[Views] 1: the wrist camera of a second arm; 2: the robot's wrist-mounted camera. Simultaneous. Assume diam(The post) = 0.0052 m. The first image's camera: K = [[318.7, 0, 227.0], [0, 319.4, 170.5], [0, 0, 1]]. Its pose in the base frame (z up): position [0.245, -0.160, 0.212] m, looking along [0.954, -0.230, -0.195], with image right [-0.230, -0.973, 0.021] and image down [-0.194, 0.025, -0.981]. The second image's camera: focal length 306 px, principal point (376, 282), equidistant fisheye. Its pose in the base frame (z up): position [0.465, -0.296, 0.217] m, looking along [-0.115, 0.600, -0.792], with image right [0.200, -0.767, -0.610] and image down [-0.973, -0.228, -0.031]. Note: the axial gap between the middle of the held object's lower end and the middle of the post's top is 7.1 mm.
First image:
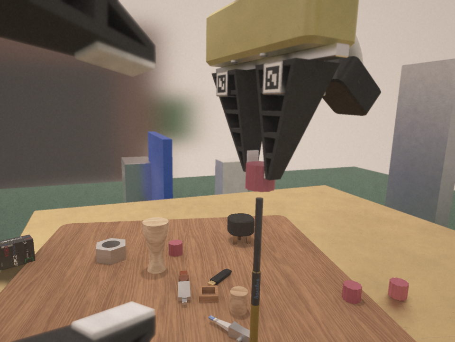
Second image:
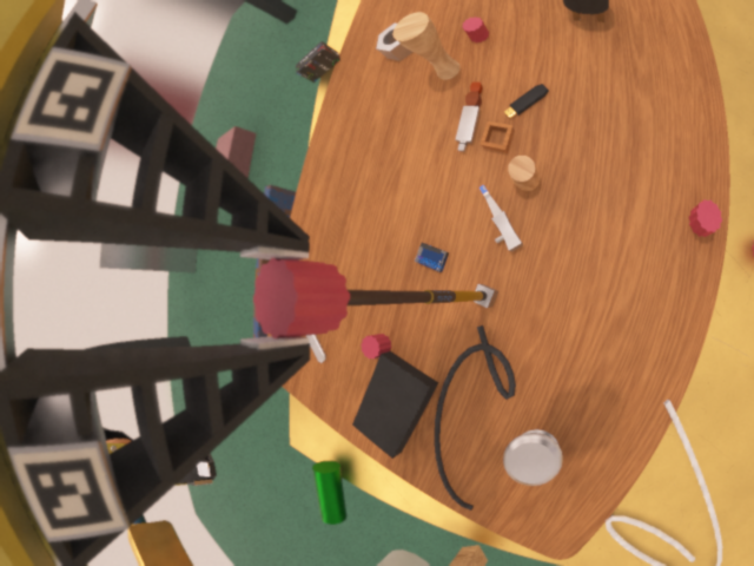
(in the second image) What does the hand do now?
It's lined up and straight, so slide it straight on.
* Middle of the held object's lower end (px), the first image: (259, 188)
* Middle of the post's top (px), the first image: (259, 198)
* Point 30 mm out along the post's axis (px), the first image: (261, 155)
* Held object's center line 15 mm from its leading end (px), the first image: (260, 167)
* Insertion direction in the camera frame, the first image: [-0.02, 0.98, 0.19]
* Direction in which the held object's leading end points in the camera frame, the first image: [-0.02, 0.98, 0.19]
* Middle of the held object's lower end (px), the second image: (323, 297)
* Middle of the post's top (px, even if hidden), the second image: (341, 297)
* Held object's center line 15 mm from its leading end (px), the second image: (281, 298)
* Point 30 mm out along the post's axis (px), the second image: (254, 298)
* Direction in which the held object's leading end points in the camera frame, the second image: [0.61, 0.03, 0.79]
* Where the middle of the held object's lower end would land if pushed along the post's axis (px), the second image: (341, 297)
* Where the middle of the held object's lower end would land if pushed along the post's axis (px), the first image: (259, 198)
